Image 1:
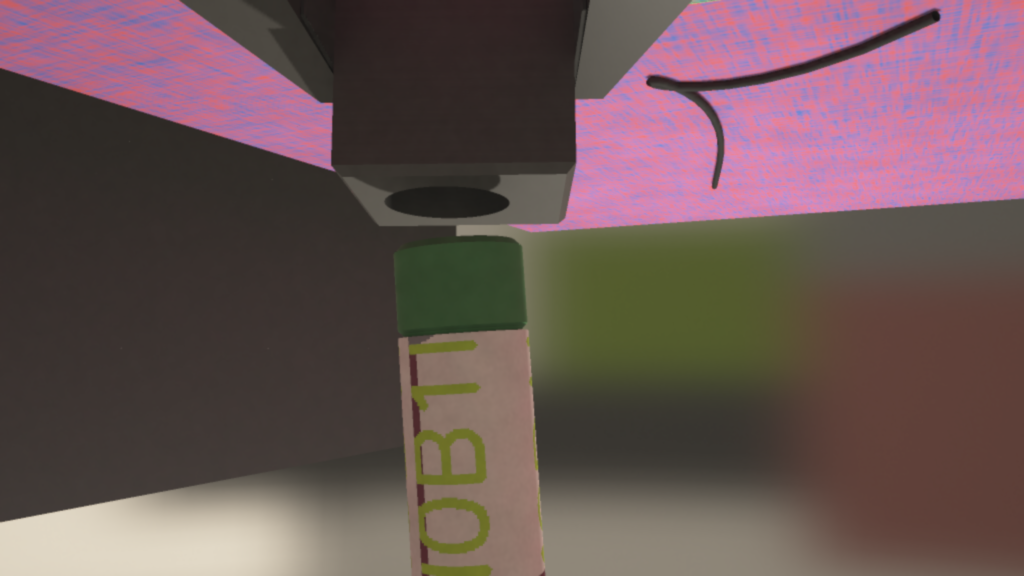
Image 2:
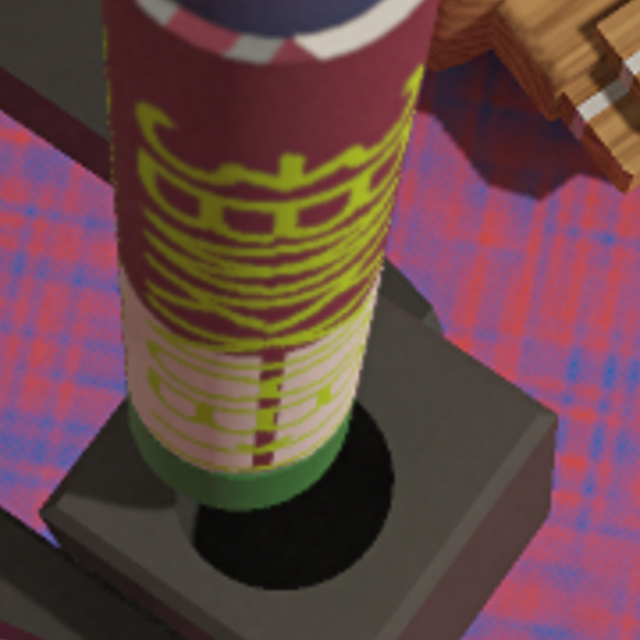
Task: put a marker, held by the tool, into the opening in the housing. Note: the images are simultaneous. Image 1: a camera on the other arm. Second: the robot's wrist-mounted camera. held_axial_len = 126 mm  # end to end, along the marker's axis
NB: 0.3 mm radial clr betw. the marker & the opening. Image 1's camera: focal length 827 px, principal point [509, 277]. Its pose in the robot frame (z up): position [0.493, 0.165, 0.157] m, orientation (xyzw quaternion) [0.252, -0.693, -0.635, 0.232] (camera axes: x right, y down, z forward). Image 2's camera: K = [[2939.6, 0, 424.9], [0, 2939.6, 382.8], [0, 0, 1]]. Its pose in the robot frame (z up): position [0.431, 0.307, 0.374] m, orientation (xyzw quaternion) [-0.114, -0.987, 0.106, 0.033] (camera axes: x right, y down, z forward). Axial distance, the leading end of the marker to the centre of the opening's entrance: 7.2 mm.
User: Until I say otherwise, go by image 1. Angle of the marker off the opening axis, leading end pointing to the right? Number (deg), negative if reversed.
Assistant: -4
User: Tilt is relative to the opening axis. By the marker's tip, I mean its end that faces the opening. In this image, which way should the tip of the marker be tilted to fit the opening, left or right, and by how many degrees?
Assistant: Right, 4 degrees
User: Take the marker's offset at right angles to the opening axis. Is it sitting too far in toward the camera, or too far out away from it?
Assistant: Too far in toward the camera
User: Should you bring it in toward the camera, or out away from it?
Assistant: Out away from it
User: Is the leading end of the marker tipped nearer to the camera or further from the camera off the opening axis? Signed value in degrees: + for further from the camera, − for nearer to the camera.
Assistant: -4
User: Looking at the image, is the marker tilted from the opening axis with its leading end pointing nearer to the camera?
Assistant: yes
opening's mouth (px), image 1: [447, 203]
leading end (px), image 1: [457, 243]
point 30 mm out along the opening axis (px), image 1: [446, 410]
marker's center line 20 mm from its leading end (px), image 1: [466, 388]
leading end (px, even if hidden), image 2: [239, 404]
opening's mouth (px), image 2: [282, 481]
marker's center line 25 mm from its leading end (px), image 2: [245, 314]
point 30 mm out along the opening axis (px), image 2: [255, 383]
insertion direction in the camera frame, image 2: [0.02, 0.27, 0.96]
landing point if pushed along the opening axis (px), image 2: [246, 427]
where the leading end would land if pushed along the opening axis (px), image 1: [457, 193]
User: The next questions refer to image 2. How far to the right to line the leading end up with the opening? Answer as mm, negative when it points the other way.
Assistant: 3
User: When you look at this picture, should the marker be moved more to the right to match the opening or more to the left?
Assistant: right
